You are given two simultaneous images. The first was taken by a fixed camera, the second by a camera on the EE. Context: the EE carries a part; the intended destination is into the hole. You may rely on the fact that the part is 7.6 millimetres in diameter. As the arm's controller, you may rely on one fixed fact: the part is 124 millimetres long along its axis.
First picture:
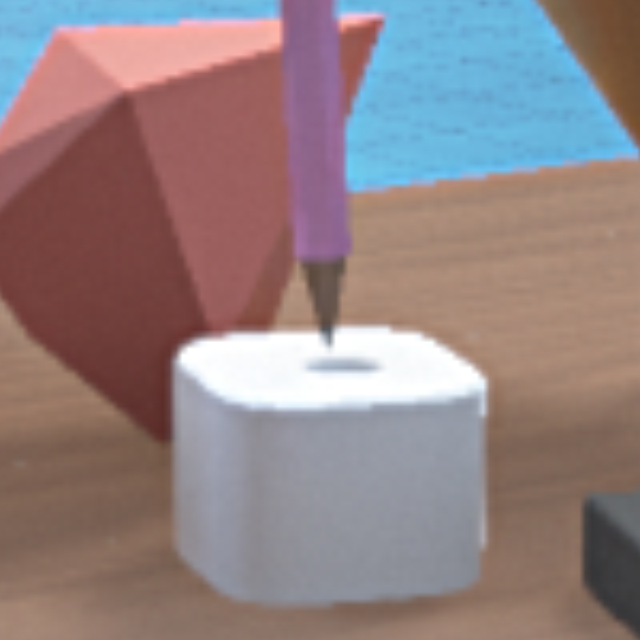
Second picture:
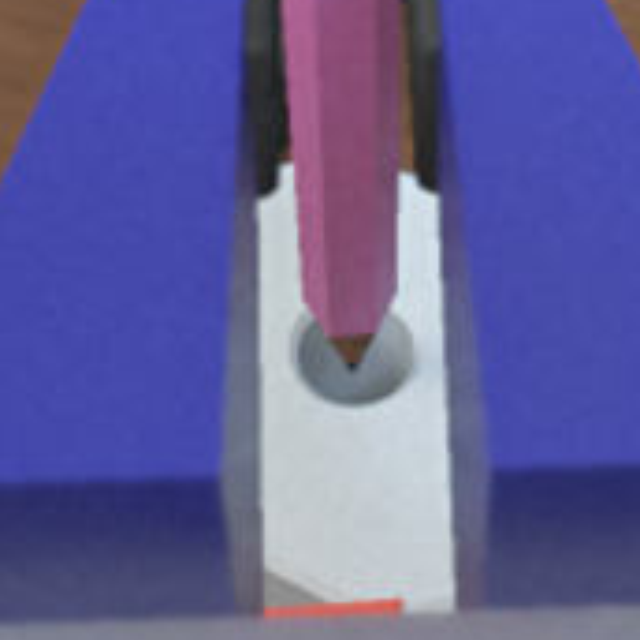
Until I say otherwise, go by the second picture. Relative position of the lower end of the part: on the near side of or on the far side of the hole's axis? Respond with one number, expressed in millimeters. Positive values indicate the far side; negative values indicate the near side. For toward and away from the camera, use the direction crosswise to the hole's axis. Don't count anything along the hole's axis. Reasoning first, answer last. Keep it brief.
The second picture: bottom at (352, 368), hole at (356, 347)
The first picture: bottom at (328, 349), hole at (342, 364)
Let g be the gap along the axis, d the offset away from the second picture's camera, and s the offset to the right in the second picture
s ≈ -0.5 mm
In the second picture it looks -1.6 mm out along the axis: 0.5 g + 0.86 d = -1.6
In the first picture it looks 2.0 mm out along the axis: 0.97 g - 0.15 d - 0.19 s = 2.0
Solving: g = 1.5 mm, d = -2.8 mm
Answer: -2.8
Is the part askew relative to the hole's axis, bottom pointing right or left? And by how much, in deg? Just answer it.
1° left
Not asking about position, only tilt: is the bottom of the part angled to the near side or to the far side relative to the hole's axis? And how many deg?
5° to the far side
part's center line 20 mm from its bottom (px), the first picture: (319, 200)
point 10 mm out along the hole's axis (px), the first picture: (344, 291)
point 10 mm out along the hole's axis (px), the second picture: (351, 282)
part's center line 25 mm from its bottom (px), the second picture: (347, 218)
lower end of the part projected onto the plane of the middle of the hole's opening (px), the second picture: (352, 377)
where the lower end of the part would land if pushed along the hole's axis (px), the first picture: (328, 360)
